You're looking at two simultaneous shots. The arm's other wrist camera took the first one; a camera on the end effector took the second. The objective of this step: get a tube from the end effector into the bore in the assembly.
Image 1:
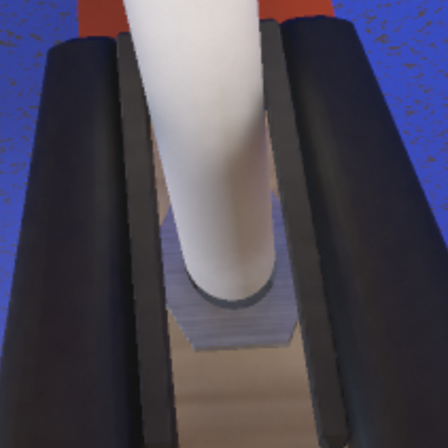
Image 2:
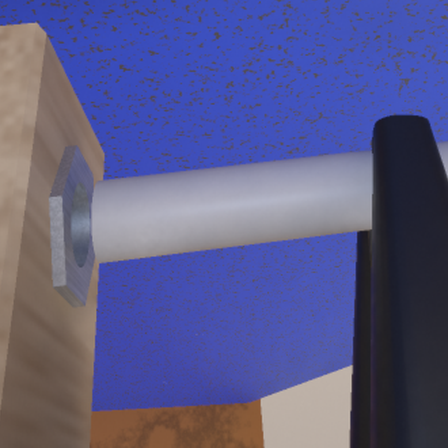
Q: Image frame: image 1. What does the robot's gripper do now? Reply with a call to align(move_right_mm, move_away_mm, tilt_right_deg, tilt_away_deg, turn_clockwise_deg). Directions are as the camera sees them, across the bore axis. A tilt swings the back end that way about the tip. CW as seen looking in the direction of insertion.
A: align(0.1, -0.1, 0, 0, 0)
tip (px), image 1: (228, 251)
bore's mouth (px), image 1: (230, 259)
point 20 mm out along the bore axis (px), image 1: (218, 179)
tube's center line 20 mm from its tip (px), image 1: (216, 168)
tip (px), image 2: (99, 221)
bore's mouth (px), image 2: (81, 224)
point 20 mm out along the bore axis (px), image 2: (250, 203)
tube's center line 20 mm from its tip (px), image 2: (268, 200)
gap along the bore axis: 2 mm
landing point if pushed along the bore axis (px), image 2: (81, 223)
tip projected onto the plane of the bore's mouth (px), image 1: (229, 259)
